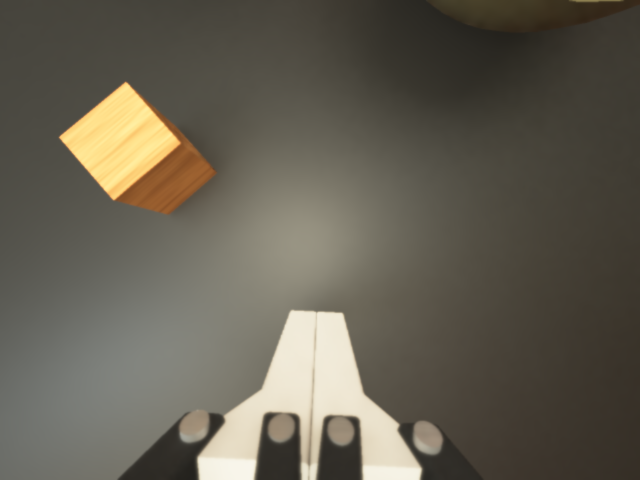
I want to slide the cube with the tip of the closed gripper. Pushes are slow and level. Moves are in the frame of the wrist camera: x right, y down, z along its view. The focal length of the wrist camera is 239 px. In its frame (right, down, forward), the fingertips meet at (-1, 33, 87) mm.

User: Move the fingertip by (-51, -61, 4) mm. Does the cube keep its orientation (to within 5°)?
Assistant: No.

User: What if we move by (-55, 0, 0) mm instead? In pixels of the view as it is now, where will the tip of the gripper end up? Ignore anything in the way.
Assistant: (163, 329)
